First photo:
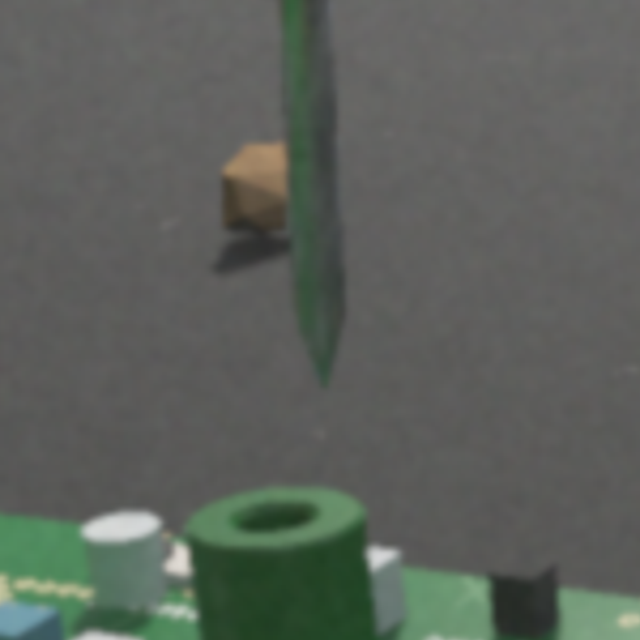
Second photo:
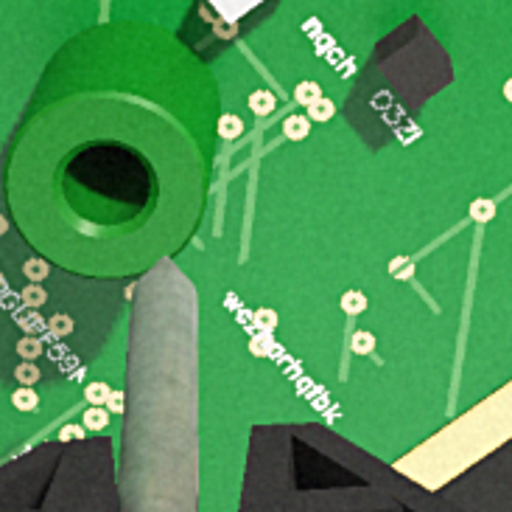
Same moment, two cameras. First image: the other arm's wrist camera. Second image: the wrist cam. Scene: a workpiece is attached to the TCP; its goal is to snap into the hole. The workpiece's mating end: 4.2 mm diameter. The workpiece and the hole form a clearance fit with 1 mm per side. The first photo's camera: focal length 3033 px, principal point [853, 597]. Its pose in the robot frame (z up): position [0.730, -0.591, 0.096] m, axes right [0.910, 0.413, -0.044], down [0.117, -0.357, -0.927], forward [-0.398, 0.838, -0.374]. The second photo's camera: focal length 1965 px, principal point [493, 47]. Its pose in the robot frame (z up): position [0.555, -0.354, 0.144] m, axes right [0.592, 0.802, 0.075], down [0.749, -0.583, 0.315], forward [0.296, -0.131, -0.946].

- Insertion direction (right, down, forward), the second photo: [-0.07, -0.32, 0.95]
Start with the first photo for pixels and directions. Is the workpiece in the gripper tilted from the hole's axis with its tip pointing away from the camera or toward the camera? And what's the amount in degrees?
Toward, 2.4°
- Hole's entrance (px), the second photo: [105, 189]
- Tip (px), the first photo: [323, 387]
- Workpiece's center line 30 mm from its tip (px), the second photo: [157, 486]
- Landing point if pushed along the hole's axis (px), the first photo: [337, 507]
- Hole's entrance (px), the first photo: [274, 516]
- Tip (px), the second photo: [165, 260]
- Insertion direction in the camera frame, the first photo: [0.04, 0.93, 0.37]
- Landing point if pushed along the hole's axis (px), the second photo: [177, 200]
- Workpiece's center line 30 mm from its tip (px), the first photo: [304, 12]
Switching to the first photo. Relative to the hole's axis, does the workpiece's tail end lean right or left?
Right
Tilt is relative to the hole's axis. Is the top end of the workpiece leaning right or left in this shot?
Right.
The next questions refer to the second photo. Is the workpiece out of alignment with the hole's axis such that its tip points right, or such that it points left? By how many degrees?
Left, 3.5°
